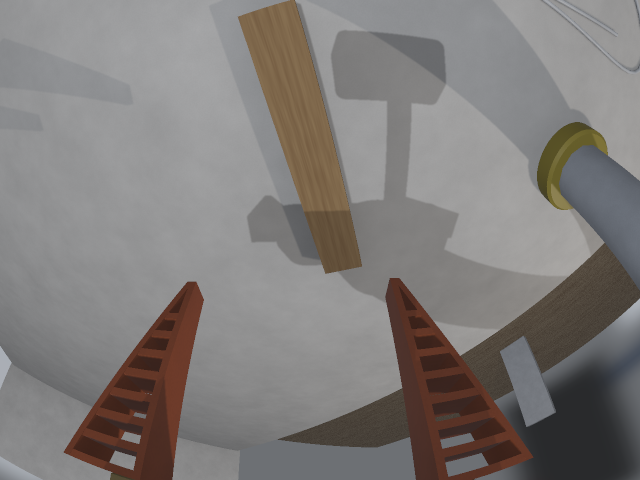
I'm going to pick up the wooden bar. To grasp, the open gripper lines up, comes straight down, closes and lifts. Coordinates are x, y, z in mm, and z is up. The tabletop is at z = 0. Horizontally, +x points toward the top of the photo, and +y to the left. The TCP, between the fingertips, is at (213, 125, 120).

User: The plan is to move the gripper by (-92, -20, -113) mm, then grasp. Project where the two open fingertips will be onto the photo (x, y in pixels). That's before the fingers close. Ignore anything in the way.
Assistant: (276, 263) and (369, 260)

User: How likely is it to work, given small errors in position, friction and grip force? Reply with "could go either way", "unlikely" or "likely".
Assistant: likely

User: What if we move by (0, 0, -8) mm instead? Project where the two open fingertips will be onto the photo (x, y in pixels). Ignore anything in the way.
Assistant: (204, 278) and (384, 275)

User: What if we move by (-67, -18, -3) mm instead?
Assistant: (260, 354) and (396, 349)

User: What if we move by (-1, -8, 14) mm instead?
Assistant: (210, 316) and (409, 312)

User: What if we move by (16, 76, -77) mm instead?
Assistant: (128, 188) and (244, 178)
